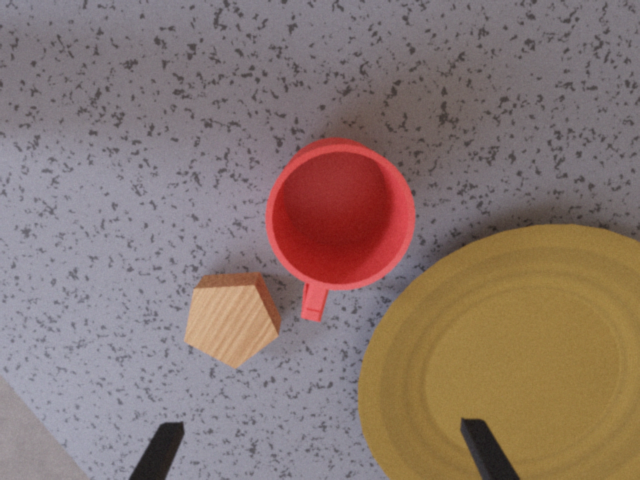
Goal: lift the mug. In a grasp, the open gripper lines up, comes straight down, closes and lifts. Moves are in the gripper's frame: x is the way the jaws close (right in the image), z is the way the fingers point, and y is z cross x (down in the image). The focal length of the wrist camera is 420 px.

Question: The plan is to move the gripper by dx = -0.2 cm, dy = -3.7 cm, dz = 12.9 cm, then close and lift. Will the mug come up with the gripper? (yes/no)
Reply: no

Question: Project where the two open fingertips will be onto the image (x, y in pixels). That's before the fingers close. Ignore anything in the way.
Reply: (238, 230) and (393, 228)

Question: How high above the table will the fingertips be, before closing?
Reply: 4.8 cm
